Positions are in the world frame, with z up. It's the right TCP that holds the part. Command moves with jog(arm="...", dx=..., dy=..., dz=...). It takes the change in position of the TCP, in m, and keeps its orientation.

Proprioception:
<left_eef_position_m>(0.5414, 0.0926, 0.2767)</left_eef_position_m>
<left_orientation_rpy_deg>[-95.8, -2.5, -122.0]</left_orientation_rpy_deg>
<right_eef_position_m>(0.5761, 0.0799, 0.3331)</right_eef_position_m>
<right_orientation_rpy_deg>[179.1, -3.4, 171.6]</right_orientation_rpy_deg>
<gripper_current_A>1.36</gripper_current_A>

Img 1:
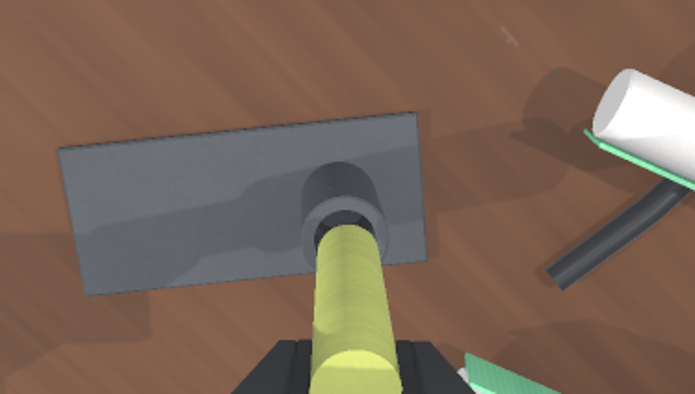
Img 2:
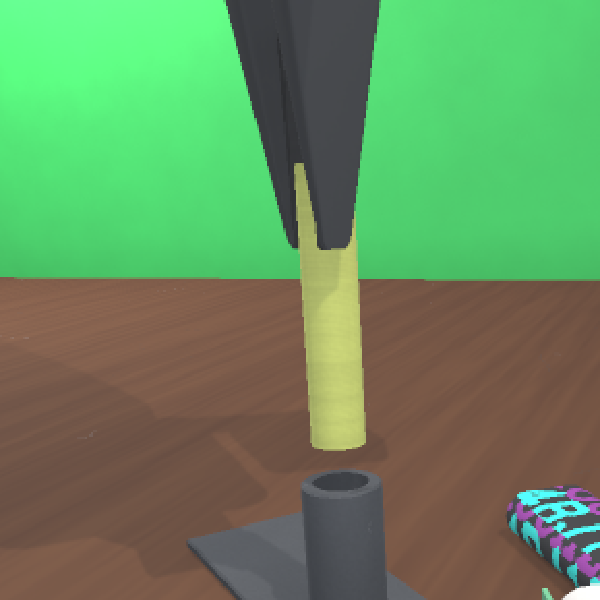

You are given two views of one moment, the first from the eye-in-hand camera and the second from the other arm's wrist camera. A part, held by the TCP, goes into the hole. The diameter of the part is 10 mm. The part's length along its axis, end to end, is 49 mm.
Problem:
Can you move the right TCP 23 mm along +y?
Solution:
jog(arm="right", dx=0.0000, dy=0.0230, dz=0.0000)
